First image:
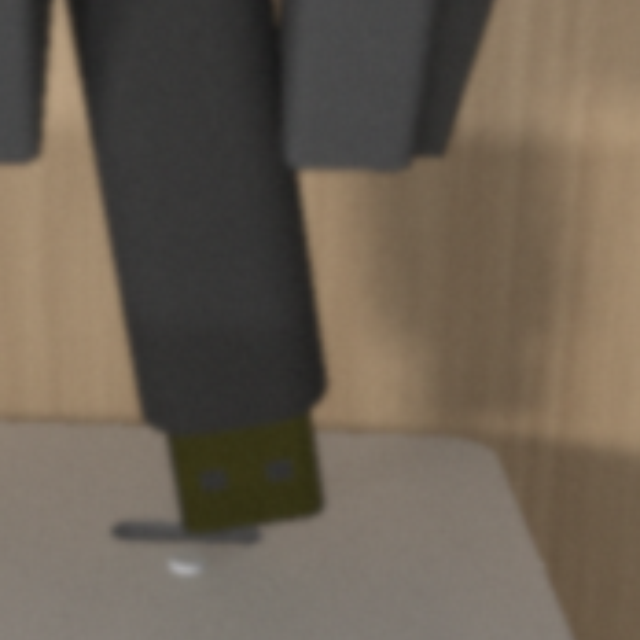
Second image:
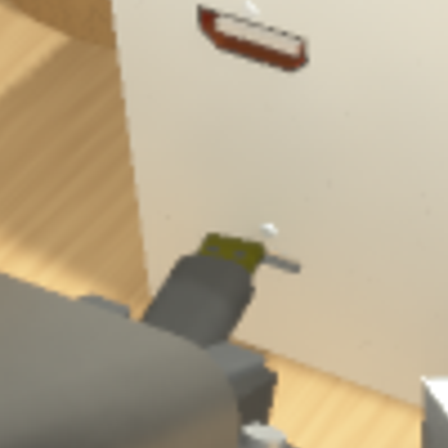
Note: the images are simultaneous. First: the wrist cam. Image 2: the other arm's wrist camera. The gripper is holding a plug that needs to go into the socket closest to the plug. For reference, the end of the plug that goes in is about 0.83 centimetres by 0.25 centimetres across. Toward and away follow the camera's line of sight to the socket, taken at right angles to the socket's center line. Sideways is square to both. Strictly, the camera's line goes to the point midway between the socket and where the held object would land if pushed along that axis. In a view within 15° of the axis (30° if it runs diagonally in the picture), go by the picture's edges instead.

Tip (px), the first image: (254, 519)
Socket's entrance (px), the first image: (186, 533)
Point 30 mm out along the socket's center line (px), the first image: (210, 7)
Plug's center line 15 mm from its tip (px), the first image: (213, 268)
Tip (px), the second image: (236, 243)
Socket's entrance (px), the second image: (271, 256)
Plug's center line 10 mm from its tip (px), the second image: (207, 292)
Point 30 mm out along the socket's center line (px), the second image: (134, 400)
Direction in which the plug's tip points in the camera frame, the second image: [0.25, -0.63, 0.74]
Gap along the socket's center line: 0.0019 m
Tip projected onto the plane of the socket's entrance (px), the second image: (245, 235)
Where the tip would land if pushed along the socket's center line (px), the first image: (252, 550)
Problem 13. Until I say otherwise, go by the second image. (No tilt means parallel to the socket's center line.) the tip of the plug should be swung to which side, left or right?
right
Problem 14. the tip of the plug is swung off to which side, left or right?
left
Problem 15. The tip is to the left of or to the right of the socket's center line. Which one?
Left
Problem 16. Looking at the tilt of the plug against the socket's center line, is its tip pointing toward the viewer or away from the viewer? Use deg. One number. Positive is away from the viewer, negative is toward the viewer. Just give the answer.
7
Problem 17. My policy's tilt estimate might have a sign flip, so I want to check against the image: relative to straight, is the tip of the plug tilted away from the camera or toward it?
The tip is tilted away from the camera.
